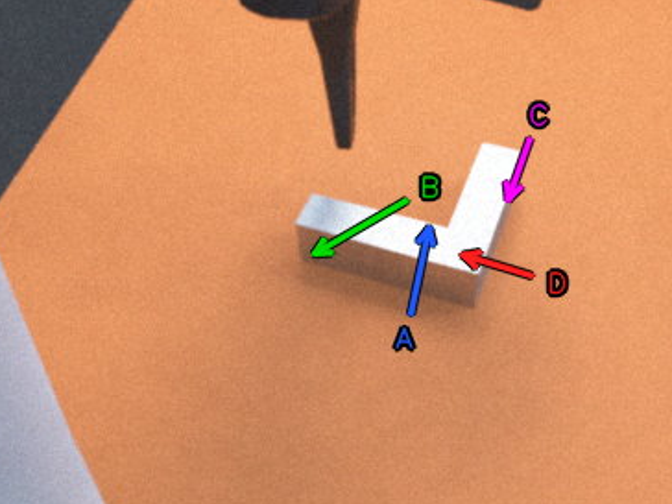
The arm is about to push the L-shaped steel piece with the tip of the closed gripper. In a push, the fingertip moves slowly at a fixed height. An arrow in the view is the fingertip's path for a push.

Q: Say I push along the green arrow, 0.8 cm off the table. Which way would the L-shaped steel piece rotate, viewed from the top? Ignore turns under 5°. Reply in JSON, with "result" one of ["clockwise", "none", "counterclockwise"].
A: {"result": "counterclockwise"}

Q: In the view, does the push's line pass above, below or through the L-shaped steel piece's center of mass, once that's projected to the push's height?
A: Above it

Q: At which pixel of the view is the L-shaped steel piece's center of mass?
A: (430, 233)

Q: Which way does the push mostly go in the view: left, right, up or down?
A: left
